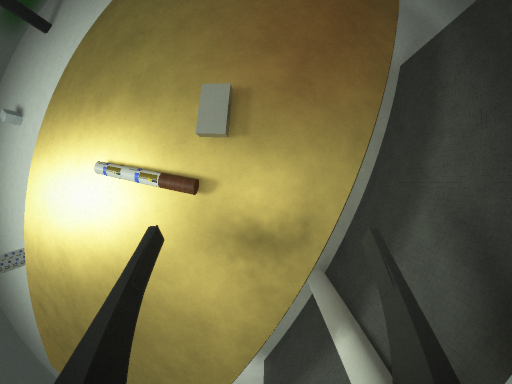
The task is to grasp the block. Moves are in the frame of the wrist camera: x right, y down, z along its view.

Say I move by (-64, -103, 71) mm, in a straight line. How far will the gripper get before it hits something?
All the way

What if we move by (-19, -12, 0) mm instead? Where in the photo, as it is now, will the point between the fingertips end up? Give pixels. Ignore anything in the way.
(223, 212)

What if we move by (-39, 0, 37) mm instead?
(202, 224)

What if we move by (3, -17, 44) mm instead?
(265, 199)

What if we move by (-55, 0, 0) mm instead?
(157, 233)

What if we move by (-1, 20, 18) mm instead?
(259, 264)

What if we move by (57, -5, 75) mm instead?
(325, 210)

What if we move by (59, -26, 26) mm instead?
(353, 184)
